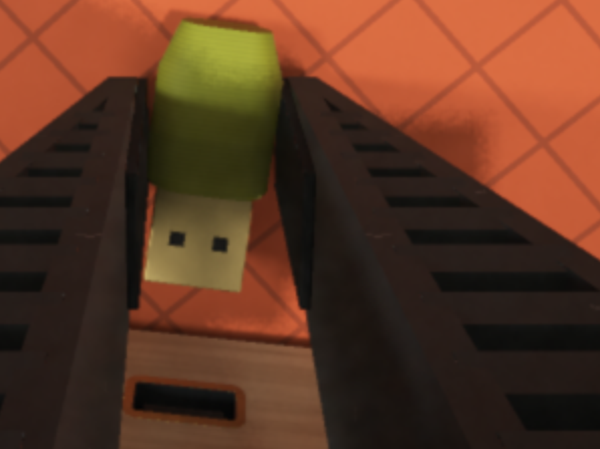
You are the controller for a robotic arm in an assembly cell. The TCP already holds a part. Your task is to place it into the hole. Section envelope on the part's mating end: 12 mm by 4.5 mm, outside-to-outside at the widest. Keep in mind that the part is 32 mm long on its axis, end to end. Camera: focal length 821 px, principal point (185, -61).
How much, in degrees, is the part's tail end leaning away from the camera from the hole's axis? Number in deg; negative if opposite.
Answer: +8

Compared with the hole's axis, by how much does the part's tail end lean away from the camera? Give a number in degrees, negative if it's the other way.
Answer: +8

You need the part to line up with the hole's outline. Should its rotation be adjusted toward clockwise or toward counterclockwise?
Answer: It should be adjusted toward clockwise.

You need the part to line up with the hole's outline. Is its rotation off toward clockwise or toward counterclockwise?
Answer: It's off toward counterclockwise.

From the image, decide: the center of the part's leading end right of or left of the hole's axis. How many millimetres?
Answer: left, 0.5 mm

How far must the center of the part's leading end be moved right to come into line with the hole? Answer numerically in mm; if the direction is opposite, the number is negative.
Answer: +0.5

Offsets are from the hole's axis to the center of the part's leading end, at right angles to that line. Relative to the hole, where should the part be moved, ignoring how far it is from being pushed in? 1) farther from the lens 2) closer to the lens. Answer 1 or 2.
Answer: 2

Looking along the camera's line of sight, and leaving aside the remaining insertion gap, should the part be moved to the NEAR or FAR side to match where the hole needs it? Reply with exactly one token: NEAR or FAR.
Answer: NEAR
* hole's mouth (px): (184, 400)
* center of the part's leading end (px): (191, 279)
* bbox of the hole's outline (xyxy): [131, 381, 236, 421]
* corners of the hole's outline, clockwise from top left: (135, 381), (235, 392), (236, 421), (131, 410)
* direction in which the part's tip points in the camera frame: [-0.14, 0.99, 0.03]
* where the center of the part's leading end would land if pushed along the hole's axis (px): (183, 371)
